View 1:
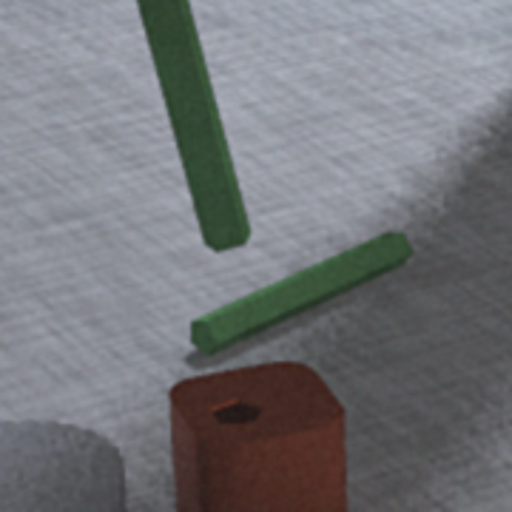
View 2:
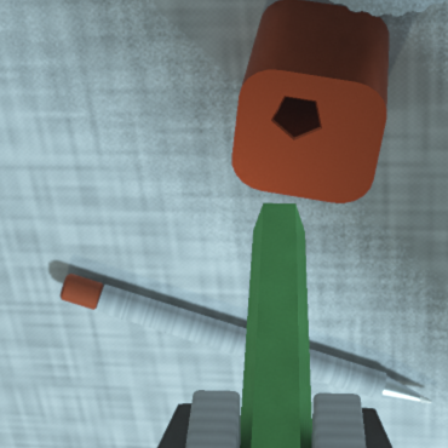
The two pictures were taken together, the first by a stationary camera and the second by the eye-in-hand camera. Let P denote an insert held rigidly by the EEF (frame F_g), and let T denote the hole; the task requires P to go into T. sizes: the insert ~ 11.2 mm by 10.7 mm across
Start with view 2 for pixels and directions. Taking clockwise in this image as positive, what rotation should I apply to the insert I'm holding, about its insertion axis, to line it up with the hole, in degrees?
+7°

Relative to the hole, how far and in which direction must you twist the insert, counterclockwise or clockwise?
Twist it 7° clockwise.

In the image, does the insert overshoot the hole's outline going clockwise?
No.

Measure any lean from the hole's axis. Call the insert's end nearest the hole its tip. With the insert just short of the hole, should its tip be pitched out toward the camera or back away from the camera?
Out toward the camera

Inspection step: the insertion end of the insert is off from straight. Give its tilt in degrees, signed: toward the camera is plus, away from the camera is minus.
-11°

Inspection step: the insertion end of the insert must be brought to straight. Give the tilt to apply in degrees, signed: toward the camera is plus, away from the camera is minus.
11°

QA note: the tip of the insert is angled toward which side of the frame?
Left

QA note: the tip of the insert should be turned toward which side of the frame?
Right
